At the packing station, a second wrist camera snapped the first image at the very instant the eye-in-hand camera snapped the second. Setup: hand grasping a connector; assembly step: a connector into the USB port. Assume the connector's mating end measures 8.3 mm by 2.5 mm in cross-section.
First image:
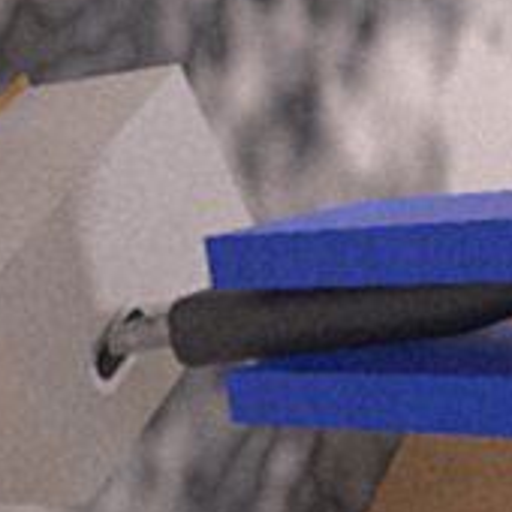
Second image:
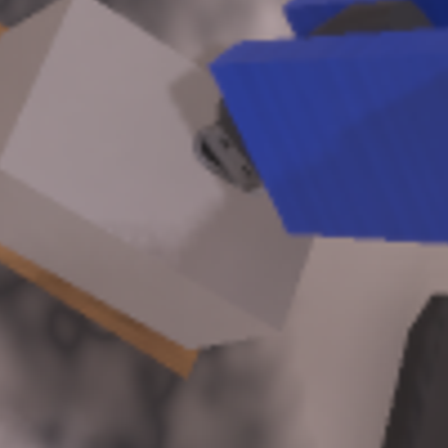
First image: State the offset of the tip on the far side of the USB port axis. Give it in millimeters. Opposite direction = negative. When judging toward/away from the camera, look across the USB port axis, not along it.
0
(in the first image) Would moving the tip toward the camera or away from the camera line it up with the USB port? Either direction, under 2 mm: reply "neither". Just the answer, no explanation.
neither
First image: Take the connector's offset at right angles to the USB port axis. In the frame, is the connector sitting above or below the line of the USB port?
Above
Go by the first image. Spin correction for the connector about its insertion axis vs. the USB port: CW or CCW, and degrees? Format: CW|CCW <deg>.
CCW 27
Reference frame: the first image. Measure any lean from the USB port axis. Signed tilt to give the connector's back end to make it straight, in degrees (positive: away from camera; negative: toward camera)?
-7°
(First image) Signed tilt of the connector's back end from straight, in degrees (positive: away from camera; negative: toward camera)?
+7°
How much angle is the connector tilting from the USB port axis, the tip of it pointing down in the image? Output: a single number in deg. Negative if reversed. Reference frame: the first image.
4
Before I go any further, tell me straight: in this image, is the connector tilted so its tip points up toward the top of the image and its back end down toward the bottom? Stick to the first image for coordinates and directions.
No
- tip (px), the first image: (129, 335)
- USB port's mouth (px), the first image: (121, 343)
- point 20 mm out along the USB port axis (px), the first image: (317, 332)
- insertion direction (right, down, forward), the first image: [-0.82, 0.05, 0.57]
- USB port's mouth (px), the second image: (233, 162)
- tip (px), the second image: (230, 159)
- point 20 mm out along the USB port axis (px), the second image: (346, 122)
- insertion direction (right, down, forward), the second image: [-0.54, 0.21, 0.81]
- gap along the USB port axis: 1 mm
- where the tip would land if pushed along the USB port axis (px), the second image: (227, 160)
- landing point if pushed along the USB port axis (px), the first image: (123, 336)
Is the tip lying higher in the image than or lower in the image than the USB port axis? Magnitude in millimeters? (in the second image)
0 mm
